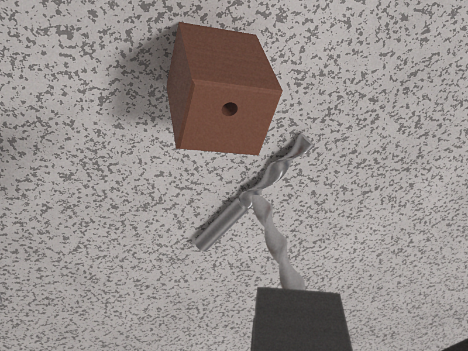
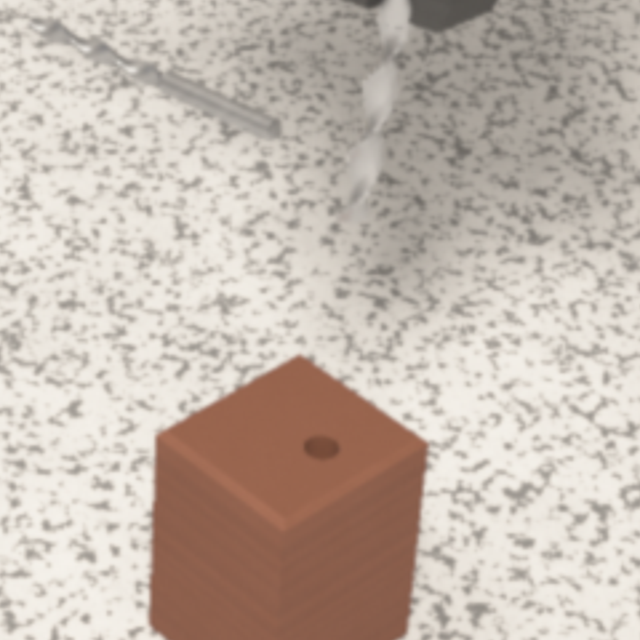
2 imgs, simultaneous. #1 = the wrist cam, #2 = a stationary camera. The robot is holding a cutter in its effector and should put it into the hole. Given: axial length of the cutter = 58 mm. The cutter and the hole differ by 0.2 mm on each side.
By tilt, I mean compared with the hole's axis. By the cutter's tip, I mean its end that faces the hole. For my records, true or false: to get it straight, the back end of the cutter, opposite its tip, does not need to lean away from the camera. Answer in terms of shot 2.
False
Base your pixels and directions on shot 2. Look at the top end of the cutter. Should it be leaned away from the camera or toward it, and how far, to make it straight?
Away from the camera, 4 degrees
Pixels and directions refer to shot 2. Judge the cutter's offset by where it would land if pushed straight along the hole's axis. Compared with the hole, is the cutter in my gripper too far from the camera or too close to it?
It's too close to the camera.
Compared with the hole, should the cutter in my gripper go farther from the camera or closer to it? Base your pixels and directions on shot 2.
It should go farther from the camera.
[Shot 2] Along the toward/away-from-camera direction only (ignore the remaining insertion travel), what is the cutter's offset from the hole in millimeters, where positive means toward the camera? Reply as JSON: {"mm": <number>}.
{"mm": 1}
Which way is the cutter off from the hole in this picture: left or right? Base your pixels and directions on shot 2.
right
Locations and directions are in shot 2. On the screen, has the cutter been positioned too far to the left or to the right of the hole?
It has been positioned too far to the right.
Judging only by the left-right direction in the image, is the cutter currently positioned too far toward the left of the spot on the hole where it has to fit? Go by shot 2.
No
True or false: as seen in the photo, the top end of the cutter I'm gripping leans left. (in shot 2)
False
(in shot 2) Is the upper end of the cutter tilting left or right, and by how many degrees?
Right, 6 degrees
